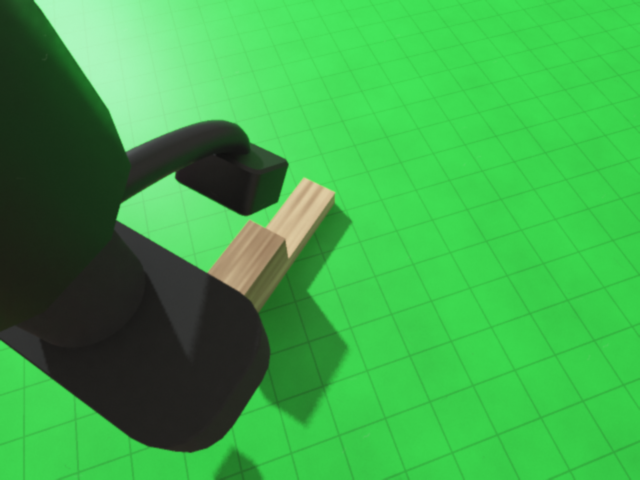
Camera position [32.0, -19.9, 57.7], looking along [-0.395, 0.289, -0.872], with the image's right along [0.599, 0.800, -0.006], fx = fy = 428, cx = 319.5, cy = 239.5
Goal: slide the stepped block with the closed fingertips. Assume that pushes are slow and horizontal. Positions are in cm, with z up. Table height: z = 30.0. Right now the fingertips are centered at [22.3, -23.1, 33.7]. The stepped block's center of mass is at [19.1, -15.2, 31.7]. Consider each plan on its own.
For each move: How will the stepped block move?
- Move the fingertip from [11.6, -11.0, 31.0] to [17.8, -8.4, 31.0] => It slides, and turns clockwise by about 25° (seen from above).
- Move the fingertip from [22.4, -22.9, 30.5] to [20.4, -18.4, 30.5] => It slides along with almost no turn.
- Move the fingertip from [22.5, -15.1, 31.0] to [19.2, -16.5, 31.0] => It slides, and turns clockwise by about 25° (seen from above).
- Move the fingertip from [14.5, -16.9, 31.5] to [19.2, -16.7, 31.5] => It slides, and turns counterclockwise by about 15° (seen from above).
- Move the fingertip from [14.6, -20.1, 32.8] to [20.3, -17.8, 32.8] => It slides, and turns counterclockwise by about 20° (seen from above).
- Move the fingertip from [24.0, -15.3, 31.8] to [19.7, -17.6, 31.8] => It slides, and turns clockwise by about 25° (seen from above).
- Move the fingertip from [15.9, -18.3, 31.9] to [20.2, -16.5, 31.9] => It slides, and turns counterclockwise by about 25° (seen from above).
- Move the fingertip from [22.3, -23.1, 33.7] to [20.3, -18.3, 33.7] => It slides along with almost no turn.
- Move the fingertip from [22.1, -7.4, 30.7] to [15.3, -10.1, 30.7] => It slides, and turns counterclockwise by about 25° (seen from above).
